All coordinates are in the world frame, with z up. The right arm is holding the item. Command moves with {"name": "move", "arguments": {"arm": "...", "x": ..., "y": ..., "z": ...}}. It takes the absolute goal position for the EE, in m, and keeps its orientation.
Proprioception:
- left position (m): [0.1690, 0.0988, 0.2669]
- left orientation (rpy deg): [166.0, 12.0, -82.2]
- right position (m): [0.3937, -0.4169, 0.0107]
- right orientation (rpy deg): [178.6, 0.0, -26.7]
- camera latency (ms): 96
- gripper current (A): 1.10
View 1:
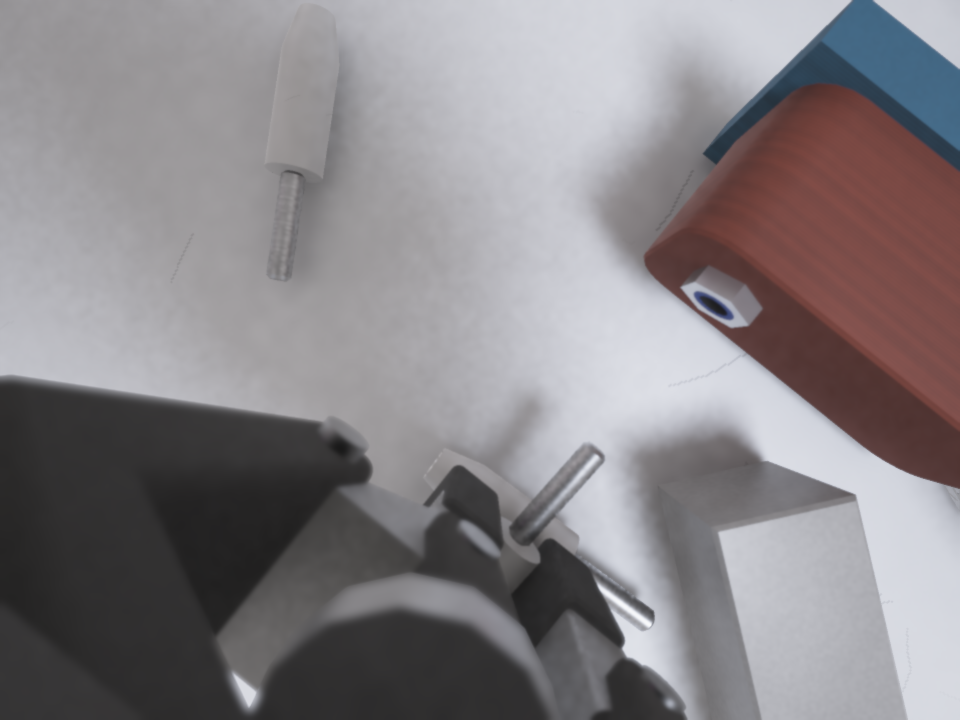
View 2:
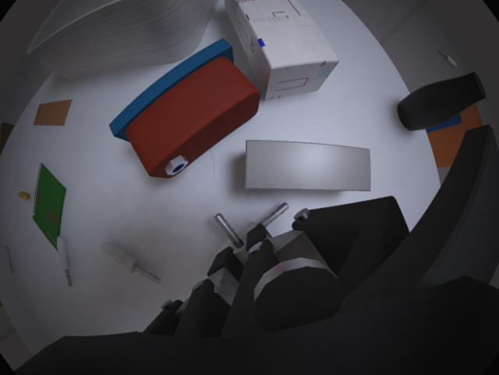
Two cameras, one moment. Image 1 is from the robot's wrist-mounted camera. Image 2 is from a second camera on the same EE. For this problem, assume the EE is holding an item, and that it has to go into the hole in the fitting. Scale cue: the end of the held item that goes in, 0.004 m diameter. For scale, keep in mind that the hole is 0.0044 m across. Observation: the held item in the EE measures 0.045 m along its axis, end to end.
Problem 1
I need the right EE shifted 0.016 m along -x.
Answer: {"name": "move", "arguments": {"arm": "right", "x": 0.3777, "y": -0.4169, "z": 0.0107}}
